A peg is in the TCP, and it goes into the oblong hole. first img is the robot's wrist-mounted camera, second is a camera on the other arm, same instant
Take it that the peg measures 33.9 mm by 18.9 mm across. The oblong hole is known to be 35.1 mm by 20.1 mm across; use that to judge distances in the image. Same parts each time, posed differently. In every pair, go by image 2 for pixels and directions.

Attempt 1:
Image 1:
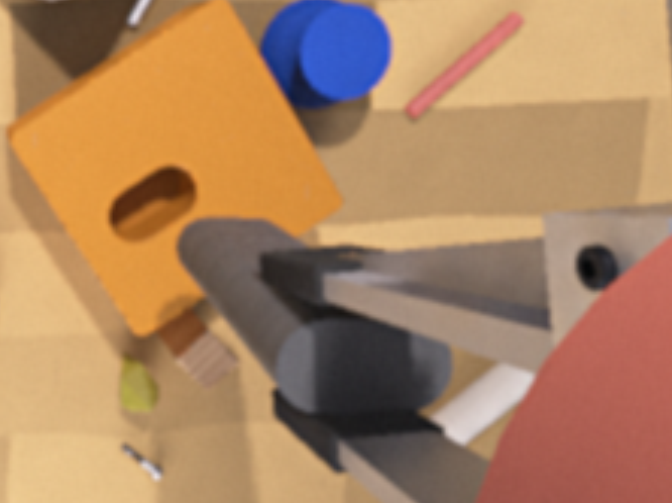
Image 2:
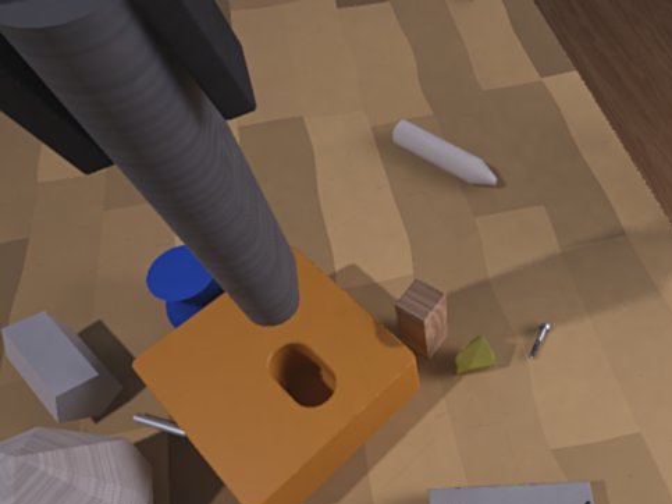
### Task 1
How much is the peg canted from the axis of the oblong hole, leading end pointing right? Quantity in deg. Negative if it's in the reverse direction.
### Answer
-2
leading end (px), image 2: [270, 283]
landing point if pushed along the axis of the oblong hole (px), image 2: [310, 345]
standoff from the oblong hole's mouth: 51 mm

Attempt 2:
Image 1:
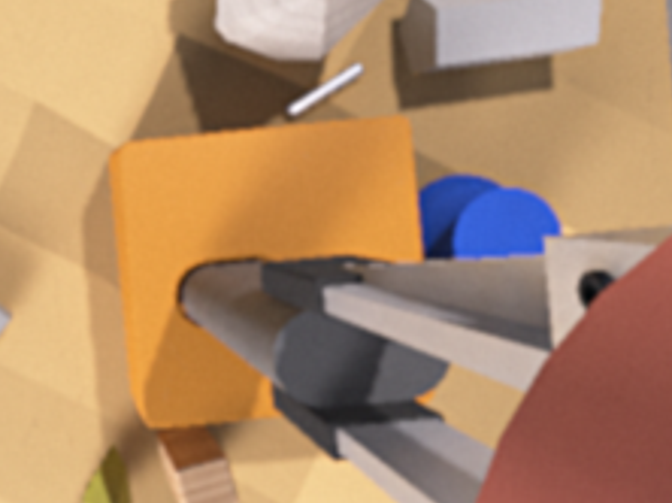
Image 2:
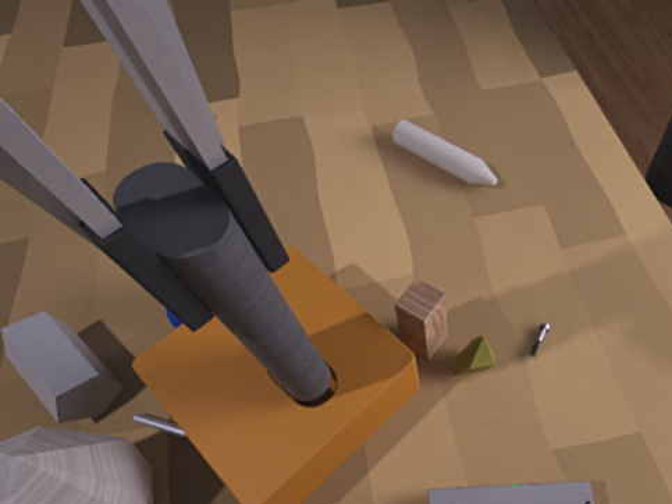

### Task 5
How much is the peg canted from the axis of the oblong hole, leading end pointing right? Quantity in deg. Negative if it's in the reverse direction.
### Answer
0
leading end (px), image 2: [297, 368]
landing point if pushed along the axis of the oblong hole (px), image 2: [301, 373]
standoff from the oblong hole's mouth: 6 mm

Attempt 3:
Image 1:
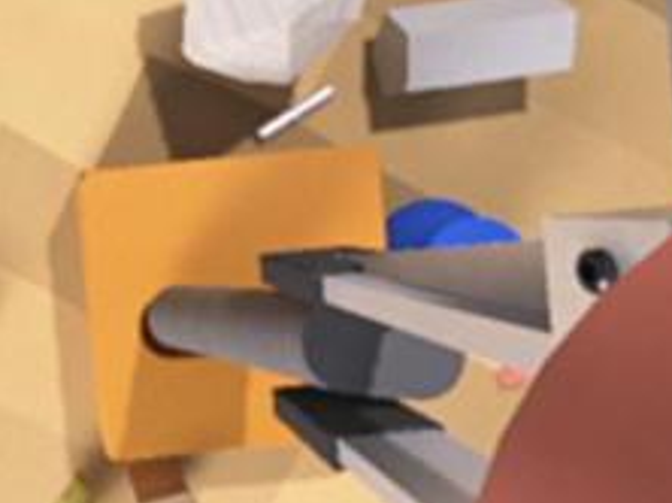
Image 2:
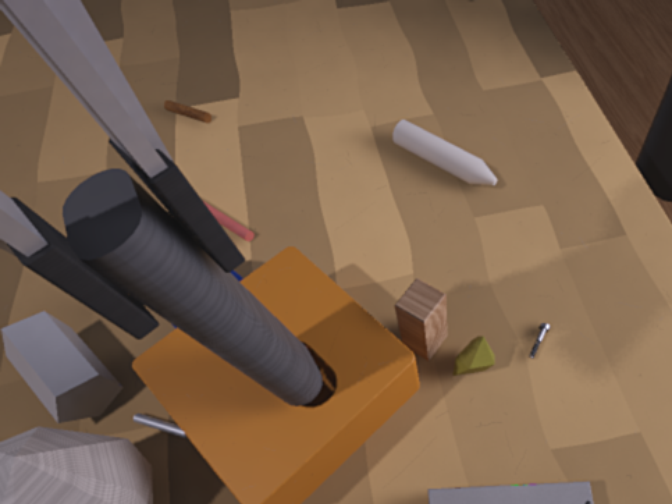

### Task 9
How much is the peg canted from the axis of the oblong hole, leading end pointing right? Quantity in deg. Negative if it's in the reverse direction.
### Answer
11
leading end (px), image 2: [294, 372]
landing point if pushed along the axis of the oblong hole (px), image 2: [296, 374]
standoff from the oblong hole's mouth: 3 mm

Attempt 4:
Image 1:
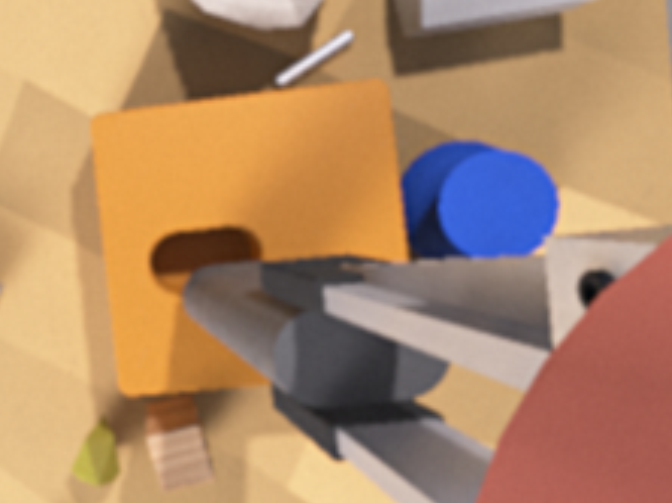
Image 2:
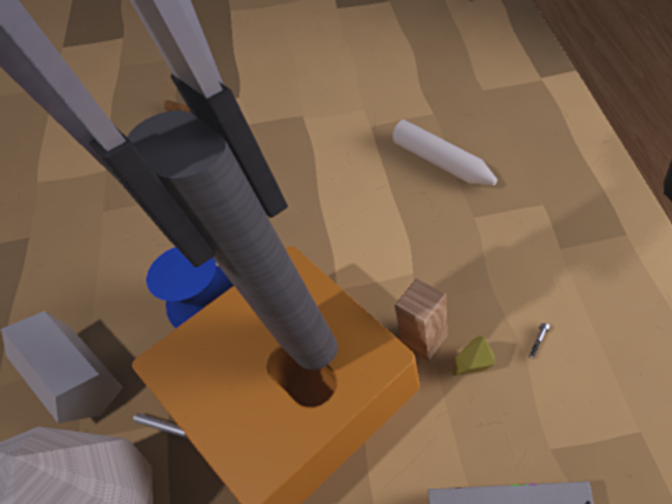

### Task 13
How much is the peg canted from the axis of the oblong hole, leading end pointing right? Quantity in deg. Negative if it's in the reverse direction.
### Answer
4
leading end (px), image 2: [306, 340]
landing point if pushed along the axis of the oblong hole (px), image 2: [309, 345]
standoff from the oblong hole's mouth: 5 mm

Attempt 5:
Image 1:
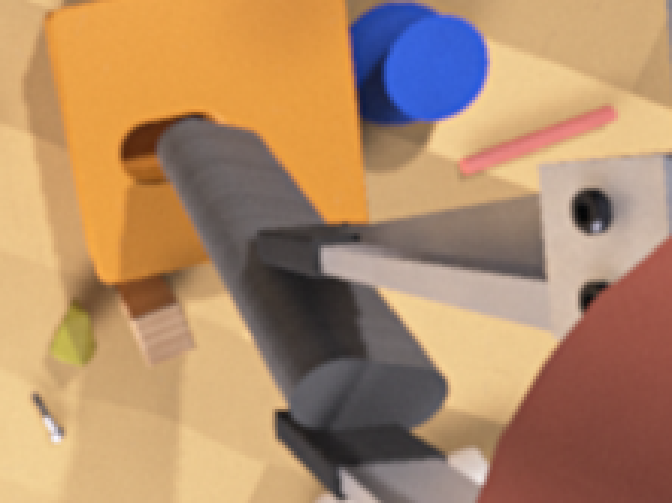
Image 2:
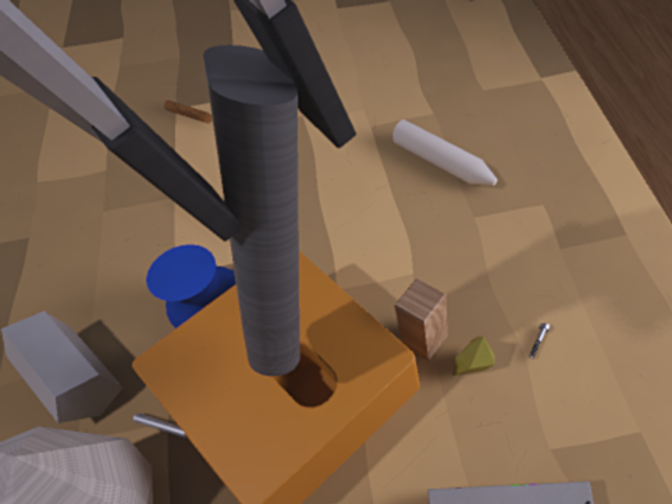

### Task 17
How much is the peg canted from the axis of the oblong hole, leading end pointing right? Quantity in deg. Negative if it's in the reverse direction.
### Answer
-13
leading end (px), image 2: [271, 342]
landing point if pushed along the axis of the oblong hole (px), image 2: [290, 366]
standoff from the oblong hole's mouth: 25 mm

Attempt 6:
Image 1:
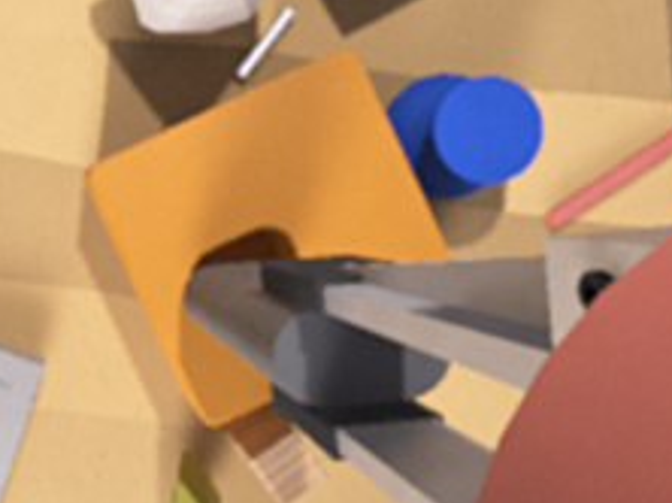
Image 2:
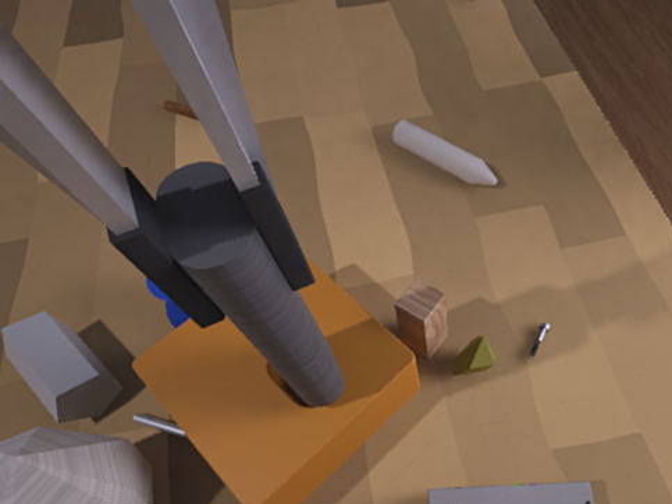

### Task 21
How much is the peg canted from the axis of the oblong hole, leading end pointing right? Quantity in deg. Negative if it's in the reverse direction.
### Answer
0
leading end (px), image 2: [315, 370]
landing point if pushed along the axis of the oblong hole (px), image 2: [319, 375]
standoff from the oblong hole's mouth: 5 mm
